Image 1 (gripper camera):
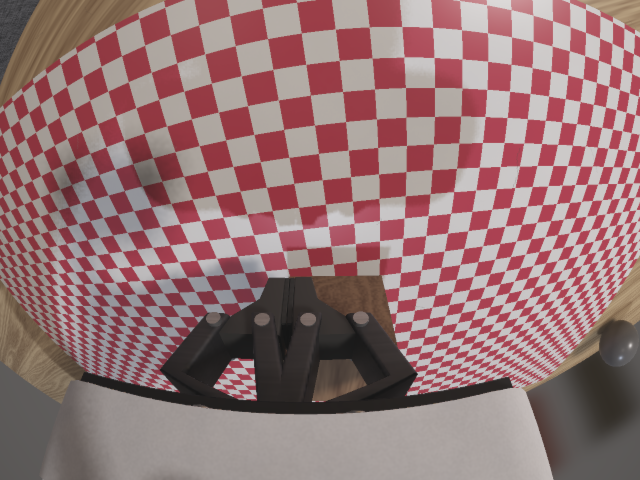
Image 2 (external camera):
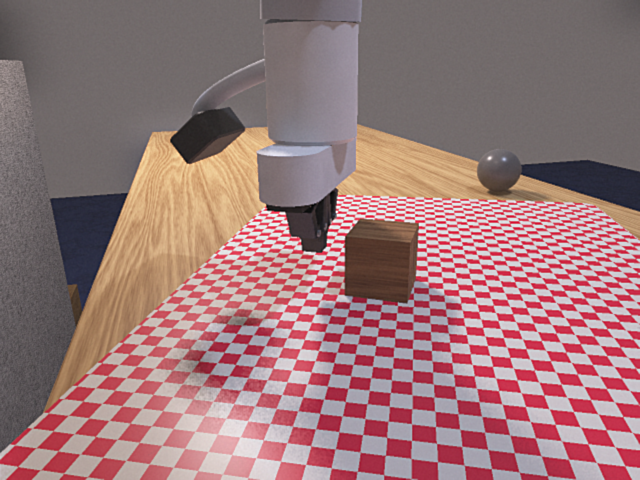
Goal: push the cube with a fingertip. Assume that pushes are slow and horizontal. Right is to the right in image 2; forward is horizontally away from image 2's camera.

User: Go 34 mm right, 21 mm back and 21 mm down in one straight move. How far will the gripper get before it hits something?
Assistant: About 16 mm
